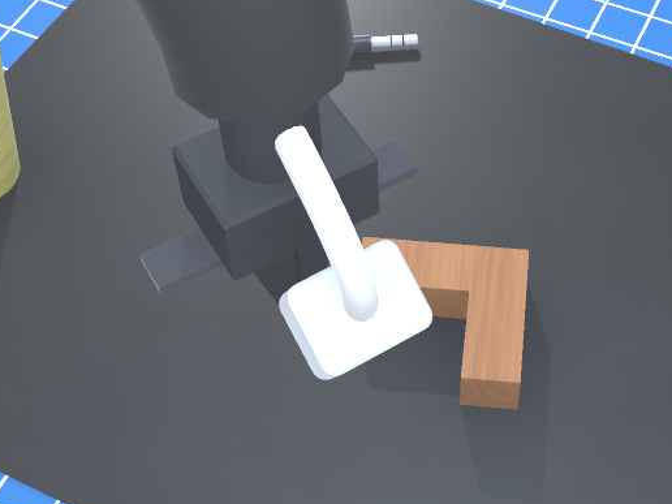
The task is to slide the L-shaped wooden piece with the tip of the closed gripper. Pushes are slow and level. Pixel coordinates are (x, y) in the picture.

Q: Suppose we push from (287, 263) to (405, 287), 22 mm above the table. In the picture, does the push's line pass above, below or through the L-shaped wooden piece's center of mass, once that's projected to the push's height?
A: Through it

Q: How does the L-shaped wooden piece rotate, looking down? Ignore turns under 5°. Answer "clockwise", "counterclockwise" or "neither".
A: neither
